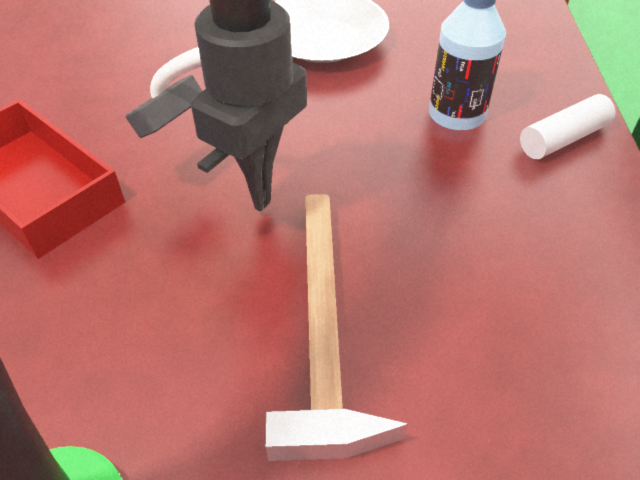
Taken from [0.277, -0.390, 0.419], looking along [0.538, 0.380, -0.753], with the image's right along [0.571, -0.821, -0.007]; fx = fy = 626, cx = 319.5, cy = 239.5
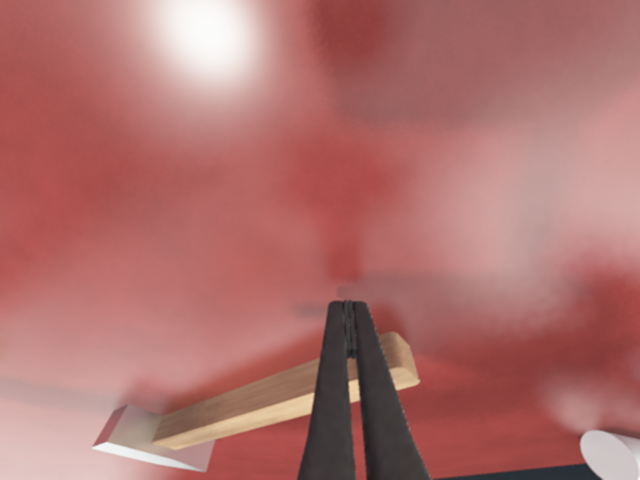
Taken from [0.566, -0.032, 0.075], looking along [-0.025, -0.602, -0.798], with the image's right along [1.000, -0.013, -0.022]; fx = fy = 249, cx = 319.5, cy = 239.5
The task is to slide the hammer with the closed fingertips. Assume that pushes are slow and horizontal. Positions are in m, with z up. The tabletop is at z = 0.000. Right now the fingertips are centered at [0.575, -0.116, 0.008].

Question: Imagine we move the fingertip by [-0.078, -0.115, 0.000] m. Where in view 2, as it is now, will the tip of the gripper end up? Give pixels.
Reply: [227, 409]

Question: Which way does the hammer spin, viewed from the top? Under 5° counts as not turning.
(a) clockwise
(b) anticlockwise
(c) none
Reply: a

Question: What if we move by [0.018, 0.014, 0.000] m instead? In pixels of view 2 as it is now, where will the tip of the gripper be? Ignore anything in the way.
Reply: [395, 282]

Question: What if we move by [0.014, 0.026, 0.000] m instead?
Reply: [391, 257]

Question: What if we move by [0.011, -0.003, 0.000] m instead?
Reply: [373, 310]
